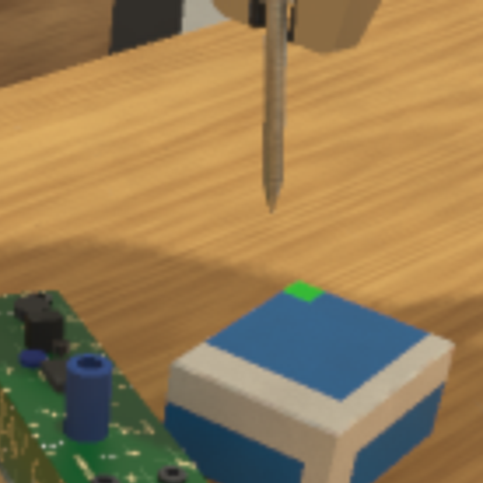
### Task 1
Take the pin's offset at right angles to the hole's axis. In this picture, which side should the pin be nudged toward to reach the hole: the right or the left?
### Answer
It should be nudged toward the left.
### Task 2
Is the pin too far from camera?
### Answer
Yes
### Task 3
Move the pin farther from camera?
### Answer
No
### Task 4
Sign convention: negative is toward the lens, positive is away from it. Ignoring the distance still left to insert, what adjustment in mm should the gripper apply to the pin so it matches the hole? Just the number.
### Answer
-12.9
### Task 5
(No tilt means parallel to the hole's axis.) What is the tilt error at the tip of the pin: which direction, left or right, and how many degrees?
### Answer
Right, 6°
